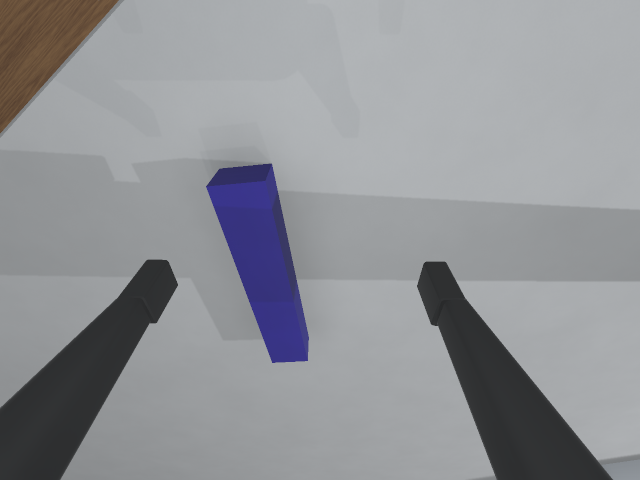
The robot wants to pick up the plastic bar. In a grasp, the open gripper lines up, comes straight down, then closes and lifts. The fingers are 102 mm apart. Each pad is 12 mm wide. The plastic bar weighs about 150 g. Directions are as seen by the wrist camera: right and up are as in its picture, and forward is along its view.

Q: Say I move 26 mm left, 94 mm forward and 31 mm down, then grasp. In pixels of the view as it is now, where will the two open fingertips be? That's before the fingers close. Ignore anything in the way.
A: [203, 299] and [340, 300]

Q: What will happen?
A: The fingers miss it, and close on air.
